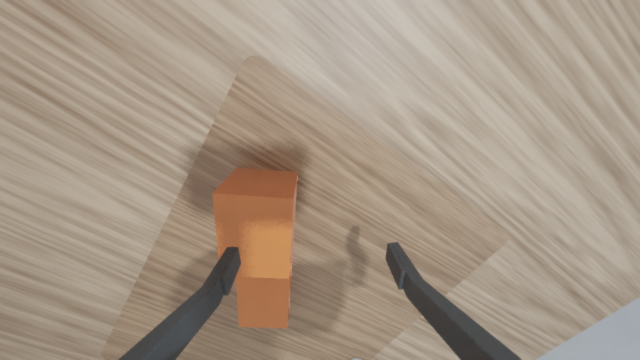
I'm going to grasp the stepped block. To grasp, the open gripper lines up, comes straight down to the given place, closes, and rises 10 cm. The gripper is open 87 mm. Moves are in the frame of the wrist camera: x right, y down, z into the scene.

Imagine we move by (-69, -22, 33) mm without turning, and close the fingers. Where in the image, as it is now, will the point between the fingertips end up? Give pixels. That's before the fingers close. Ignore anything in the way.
(222, 209)

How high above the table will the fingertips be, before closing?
17 mm

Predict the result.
A finger hits the stepped block on the way in.

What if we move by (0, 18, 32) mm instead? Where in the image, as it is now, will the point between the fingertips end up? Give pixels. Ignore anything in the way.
(315, 262)

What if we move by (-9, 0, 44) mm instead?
(304, 234)
